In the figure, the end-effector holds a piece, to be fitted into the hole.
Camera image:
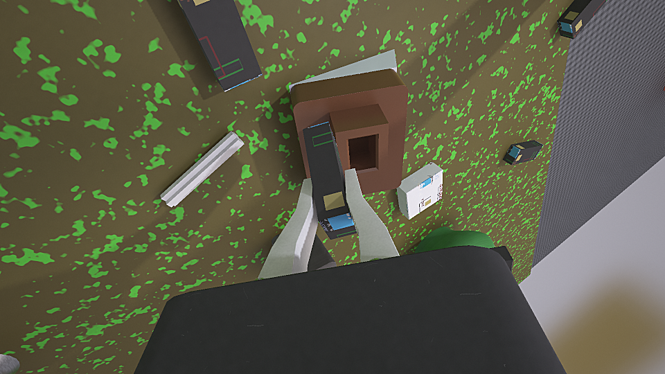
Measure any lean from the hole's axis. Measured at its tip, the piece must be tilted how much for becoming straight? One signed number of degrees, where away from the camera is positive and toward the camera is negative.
+14°

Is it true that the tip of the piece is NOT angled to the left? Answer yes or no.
yes

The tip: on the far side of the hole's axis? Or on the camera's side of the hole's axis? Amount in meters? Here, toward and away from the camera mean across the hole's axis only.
Camera's side, 0.026 m

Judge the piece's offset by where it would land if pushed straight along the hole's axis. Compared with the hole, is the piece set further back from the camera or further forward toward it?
Further forward

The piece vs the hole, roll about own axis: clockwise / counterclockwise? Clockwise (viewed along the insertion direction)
Counterclockwise

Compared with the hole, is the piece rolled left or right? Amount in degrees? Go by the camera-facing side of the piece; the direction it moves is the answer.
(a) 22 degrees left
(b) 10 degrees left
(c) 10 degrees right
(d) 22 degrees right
b

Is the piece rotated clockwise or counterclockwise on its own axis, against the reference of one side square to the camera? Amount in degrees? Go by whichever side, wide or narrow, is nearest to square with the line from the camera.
Counterclockwise, 7 degrees

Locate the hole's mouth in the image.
(363,155)

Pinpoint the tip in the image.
(320,138)

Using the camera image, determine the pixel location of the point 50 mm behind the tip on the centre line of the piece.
(338,224)

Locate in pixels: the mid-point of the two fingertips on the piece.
(331,182)

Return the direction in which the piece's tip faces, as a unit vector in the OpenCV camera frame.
[-0.17, -0.84, 0.52]

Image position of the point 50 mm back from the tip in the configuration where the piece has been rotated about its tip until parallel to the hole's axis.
(337,208)

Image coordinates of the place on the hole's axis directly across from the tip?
(365,162)

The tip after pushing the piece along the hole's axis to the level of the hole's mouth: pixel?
(319,131)
